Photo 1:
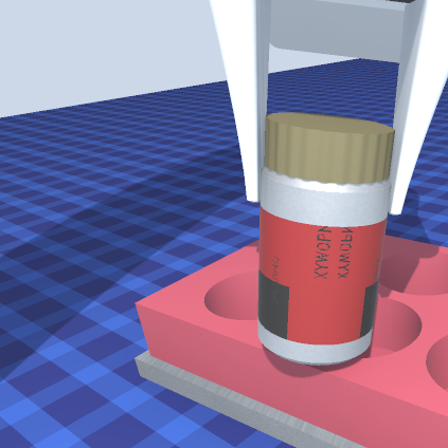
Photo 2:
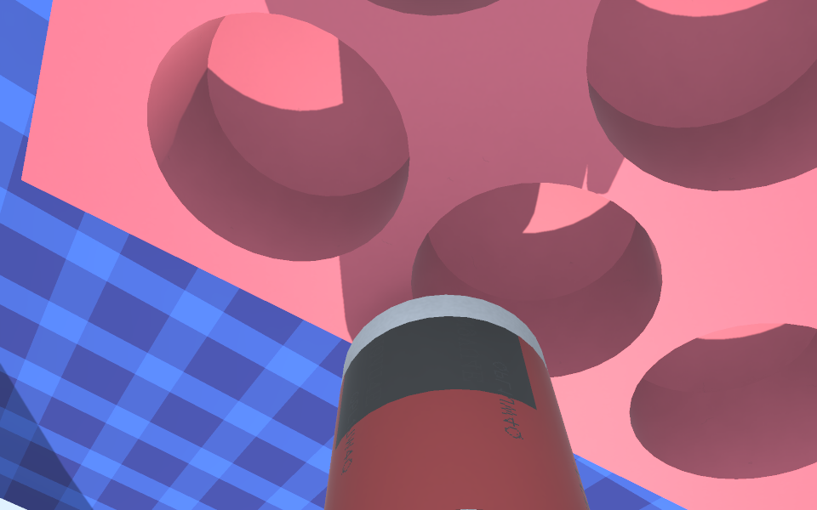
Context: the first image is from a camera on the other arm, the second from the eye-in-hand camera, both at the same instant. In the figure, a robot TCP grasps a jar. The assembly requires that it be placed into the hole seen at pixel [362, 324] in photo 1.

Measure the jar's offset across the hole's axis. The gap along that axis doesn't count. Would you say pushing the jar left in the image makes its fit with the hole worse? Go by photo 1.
Yes
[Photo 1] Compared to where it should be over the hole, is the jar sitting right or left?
left
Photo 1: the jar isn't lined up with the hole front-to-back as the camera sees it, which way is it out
forward, toward the camera
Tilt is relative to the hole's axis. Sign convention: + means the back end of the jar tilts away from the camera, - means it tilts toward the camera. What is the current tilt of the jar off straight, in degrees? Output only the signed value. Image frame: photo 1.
+4
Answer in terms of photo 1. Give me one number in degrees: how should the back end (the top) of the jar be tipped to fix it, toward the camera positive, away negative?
+4°
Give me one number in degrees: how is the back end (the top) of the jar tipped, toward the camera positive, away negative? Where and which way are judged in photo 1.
-4°
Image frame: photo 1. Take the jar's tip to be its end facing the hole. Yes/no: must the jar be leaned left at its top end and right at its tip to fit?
yes
